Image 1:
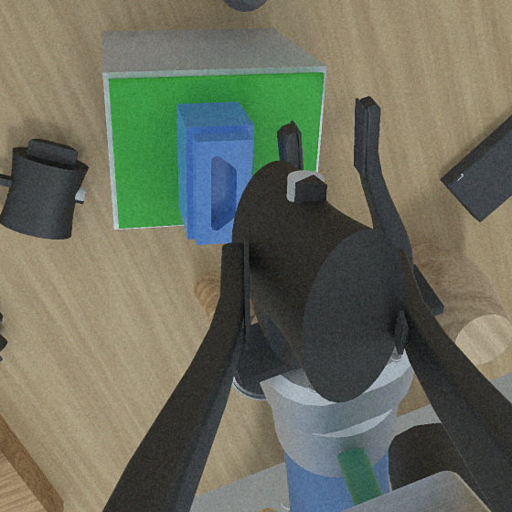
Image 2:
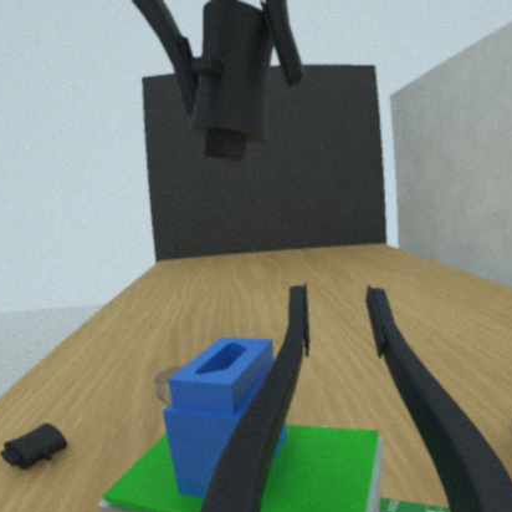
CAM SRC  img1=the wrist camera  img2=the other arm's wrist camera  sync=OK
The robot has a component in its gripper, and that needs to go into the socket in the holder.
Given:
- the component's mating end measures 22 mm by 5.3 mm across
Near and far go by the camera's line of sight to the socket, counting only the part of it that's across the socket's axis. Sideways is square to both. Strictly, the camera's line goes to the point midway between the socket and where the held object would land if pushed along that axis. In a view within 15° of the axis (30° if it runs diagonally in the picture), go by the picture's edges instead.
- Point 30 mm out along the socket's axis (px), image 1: (242, 237)
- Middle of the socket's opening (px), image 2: (225, 357)

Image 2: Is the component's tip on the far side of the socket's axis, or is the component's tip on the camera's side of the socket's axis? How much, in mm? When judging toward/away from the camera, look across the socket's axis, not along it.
14.1 mm to the far side

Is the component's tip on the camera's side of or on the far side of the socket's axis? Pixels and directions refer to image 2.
Far side
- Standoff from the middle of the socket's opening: 54.1 mm
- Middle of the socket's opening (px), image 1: (223, 194)
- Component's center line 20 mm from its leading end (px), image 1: (298, 262)
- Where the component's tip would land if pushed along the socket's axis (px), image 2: (242, 340)

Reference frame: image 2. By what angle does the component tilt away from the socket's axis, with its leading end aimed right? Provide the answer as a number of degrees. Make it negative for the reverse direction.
-9

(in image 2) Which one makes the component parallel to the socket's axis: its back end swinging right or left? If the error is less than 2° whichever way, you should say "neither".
Left
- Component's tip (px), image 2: (227, 160)
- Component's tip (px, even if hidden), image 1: (262, 224)

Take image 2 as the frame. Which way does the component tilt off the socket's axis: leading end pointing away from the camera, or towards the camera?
Away
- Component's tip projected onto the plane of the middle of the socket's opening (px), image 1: (222, 147)
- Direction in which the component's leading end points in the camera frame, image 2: [-0.09, 0.96, 0.25]
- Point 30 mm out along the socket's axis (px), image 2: (214, 249)

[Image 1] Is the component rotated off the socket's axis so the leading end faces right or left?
Left
